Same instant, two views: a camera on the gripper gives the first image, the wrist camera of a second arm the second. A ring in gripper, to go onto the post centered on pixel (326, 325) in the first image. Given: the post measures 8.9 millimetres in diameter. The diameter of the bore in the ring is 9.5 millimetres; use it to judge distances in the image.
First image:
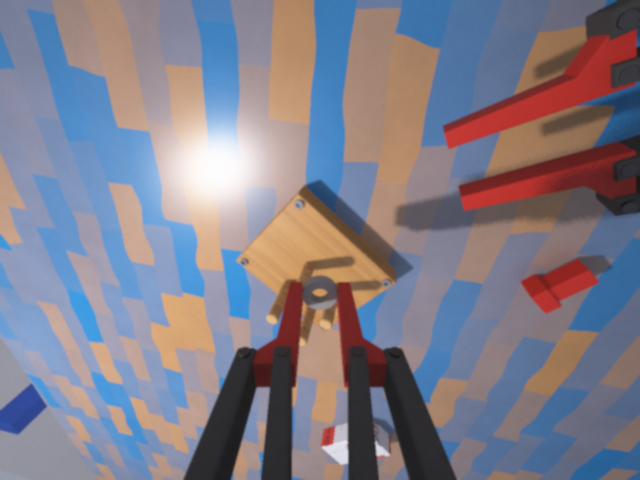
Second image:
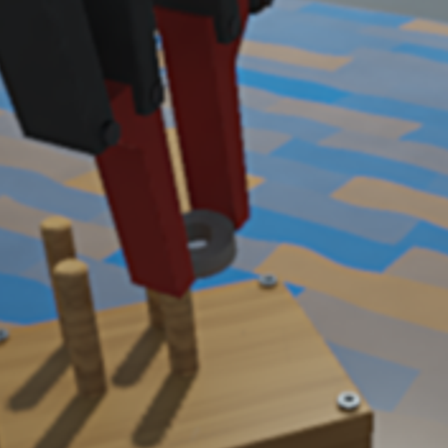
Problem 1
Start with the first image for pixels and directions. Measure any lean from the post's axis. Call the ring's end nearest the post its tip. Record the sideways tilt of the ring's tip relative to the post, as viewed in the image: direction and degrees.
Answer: Left, 9.6°
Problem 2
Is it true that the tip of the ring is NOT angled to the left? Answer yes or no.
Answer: no
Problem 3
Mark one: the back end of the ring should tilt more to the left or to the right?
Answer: left
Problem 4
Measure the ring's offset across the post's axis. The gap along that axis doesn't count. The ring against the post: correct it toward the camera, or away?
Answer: away
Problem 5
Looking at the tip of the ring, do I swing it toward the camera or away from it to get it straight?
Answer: Toward
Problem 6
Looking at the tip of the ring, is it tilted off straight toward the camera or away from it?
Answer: Away
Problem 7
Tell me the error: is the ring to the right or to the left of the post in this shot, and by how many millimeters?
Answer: To the left, 9.0 millimeters
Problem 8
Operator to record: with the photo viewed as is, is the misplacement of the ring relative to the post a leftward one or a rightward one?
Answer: Leftward
